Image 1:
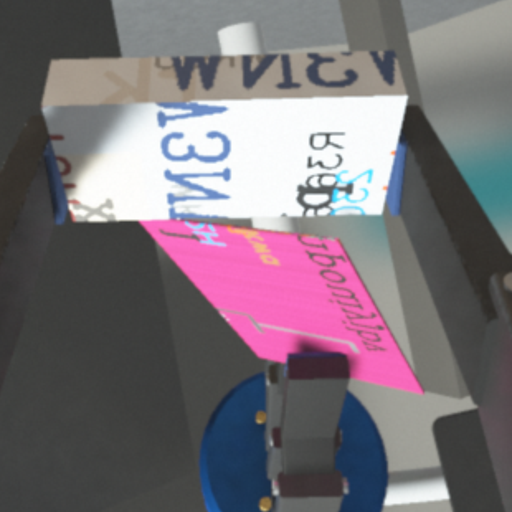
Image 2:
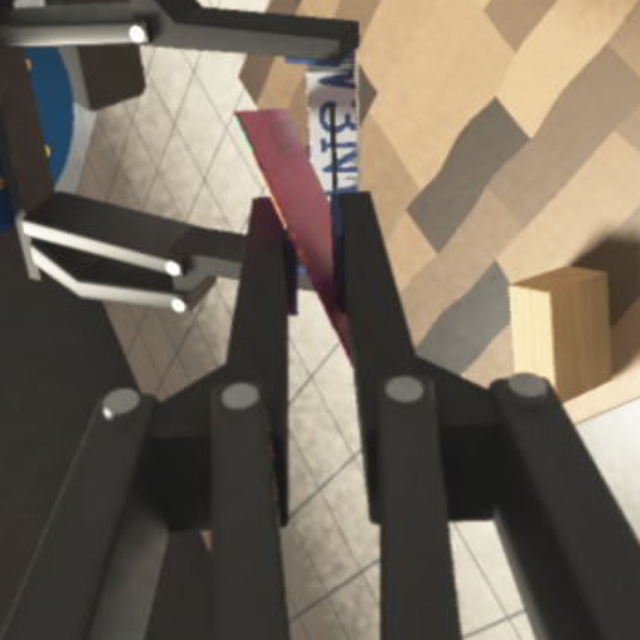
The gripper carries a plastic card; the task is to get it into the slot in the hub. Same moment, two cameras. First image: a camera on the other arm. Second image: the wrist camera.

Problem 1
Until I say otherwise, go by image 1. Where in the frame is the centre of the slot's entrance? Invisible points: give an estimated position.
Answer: [215, 194]
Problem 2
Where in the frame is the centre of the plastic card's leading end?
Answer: [228, 226]
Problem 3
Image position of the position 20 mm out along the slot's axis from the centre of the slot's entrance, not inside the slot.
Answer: [217, 245]
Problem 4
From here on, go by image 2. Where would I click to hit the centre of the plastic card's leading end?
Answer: [326, 199]
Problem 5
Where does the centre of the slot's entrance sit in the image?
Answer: [335, 191]
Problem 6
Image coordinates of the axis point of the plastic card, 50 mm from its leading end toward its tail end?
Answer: [315, 226]
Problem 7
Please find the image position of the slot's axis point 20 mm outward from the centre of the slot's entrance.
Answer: [332, 227]
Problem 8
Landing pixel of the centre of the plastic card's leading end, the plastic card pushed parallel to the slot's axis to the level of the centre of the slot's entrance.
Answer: [328, 183]
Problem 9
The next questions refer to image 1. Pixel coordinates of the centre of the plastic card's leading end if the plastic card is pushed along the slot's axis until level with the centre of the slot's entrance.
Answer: [227, 201]
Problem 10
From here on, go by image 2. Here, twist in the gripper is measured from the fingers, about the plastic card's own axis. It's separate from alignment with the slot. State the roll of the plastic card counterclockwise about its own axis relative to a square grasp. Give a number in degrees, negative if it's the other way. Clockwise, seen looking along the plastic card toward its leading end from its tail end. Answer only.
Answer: 21.6
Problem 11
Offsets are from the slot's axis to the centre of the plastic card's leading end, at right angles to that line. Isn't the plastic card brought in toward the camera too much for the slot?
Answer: Yes
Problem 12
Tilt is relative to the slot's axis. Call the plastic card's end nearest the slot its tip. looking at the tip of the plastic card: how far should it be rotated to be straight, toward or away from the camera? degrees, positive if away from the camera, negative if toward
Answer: -22.0°
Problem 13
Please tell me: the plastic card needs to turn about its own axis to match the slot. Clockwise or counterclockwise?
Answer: Clockwise
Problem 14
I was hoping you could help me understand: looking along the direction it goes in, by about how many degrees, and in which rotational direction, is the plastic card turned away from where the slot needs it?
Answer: 23.4° counterclockwise
